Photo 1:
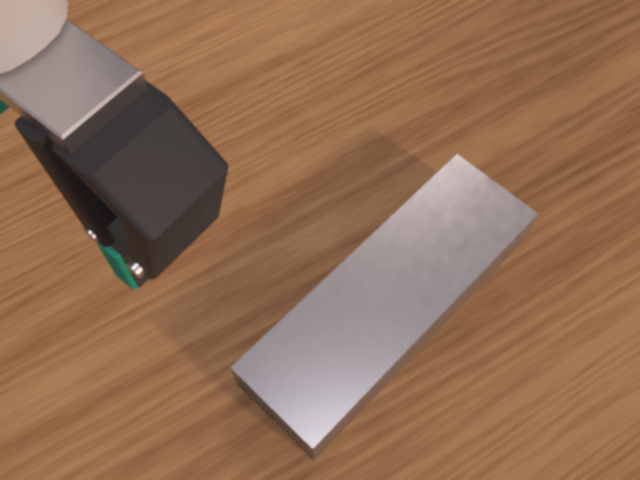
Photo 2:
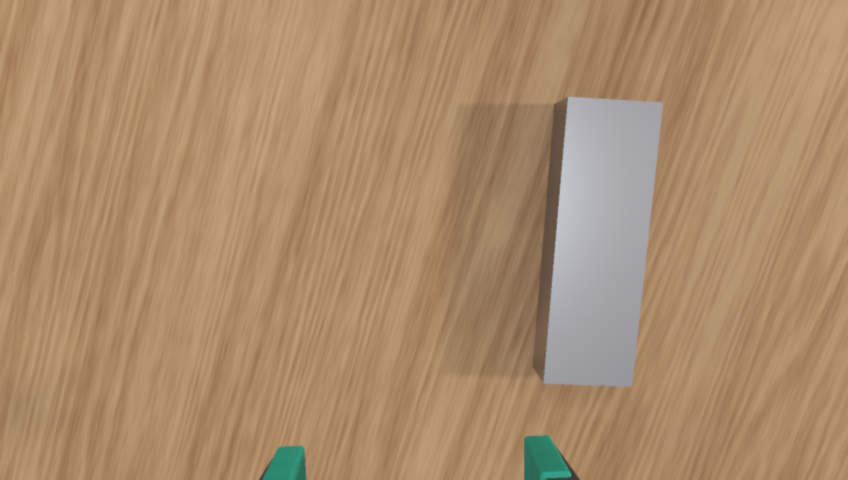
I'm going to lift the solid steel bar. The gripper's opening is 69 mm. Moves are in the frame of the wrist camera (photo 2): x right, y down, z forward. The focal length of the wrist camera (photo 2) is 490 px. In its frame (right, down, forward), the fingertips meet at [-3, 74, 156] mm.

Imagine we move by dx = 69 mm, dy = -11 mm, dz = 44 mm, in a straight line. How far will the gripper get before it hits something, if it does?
All the way

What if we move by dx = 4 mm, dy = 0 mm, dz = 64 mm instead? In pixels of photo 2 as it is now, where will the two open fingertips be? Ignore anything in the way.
[350, 408] and [503, 402]

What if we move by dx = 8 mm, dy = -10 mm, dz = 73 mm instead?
[361, 380] and [509, 374]

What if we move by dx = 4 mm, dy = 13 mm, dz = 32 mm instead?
[336, 473] and [516, 465]

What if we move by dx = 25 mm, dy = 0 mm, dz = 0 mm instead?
[385, 478] and [600, 469]

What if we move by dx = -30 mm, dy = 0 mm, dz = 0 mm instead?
[211, 478] and [429, 469]
